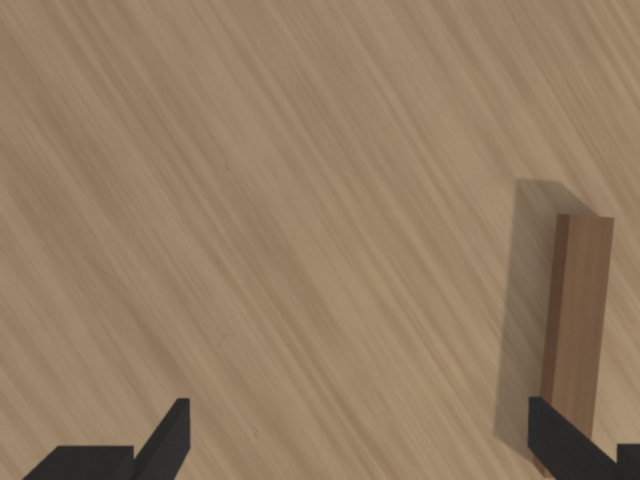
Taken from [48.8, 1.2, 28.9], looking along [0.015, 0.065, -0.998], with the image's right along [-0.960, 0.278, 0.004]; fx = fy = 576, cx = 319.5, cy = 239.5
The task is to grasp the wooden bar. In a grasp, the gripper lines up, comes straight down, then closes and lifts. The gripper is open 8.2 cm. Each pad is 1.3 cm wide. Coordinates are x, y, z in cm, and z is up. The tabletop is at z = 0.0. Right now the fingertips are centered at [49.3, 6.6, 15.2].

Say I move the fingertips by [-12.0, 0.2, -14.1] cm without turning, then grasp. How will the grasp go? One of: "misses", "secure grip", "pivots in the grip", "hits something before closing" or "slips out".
secure grip

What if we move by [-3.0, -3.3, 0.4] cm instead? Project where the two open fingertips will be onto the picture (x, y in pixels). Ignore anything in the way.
[271, 261] and [624, 260]

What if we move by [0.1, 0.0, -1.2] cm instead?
[198, 405] and [507, 404]

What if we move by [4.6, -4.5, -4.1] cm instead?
[35, 278] and [299, 277]

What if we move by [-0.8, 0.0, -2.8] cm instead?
[238, 378] and [519, 377]
